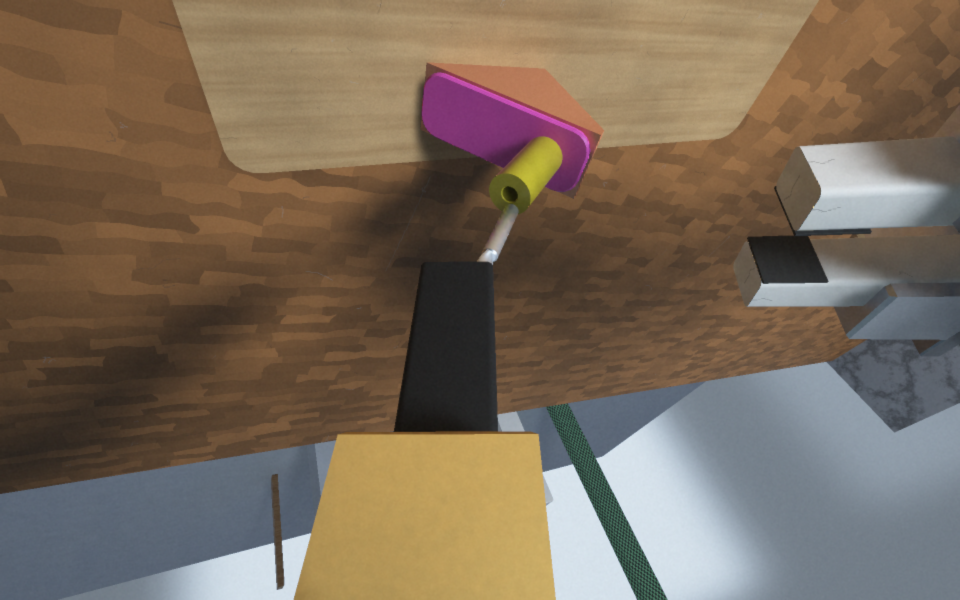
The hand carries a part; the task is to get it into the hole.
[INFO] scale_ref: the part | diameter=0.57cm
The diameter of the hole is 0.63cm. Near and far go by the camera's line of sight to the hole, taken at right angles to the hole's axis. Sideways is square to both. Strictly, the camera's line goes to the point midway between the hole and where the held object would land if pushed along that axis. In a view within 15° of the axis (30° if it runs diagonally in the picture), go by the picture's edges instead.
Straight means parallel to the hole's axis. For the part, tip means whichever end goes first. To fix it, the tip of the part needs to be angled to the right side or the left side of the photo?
It needs to be angled to the right side.

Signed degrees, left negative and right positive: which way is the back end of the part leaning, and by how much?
+8°

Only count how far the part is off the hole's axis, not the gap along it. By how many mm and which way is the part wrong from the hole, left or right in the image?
4.3 mm right

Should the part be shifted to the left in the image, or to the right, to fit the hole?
It should be shifted to the left.

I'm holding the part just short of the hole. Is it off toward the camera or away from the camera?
It's off away from the camera.
